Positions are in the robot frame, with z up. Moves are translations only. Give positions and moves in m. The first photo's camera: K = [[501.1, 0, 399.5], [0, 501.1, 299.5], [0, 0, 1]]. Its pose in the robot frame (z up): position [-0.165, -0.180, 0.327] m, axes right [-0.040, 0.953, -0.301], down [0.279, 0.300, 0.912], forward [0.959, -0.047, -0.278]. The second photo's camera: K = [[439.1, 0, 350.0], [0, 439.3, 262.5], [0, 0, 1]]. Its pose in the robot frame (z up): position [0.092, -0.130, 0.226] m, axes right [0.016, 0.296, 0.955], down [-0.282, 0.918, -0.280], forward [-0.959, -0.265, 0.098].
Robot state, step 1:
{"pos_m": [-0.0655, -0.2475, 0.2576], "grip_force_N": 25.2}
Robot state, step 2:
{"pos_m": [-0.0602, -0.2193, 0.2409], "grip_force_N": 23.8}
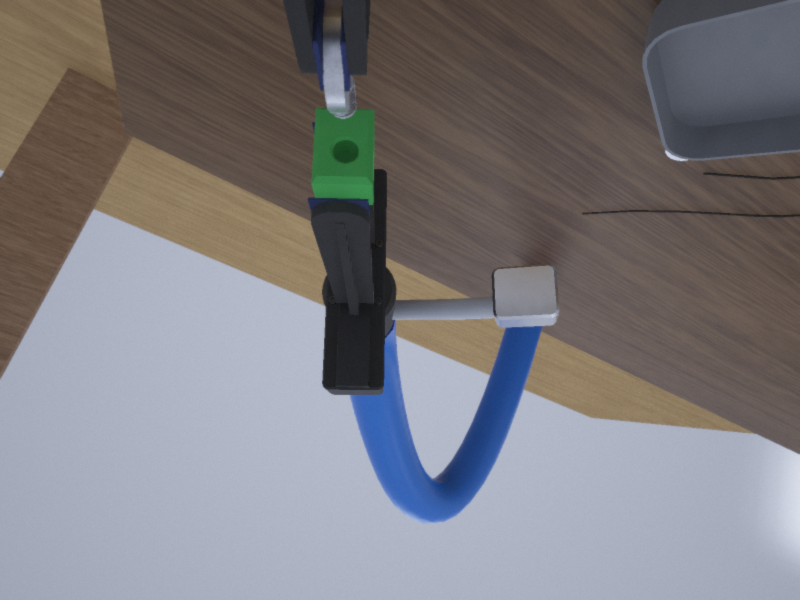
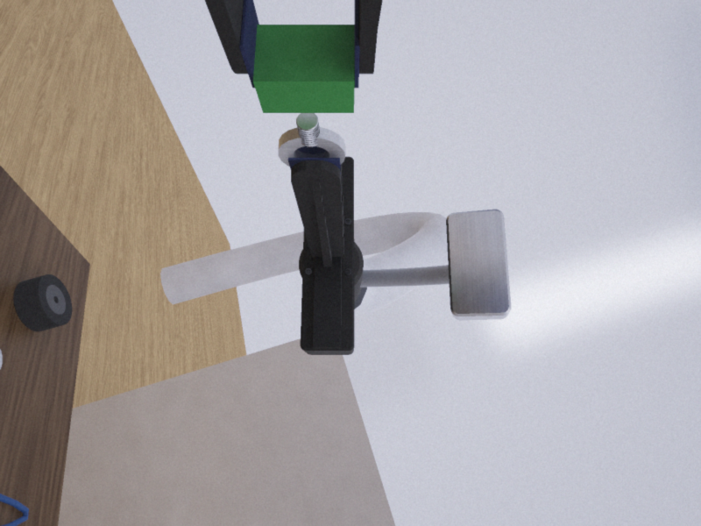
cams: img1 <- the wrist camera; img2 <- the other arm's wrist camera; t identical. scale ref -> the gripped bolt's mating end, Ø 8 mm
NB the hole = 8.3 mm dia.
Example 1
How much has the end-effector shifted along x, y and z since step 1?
[0.0053, 0.0282, -0.0167]
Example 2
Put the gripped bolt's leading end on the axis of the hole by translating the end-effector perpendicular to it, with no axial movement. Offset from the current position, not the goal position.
[0.0001, 0.0013, 0.0047]
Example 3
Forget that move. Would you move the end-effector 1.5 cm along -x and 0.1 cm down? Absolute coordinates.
[-0.0752, -0.2193, 0.2399]
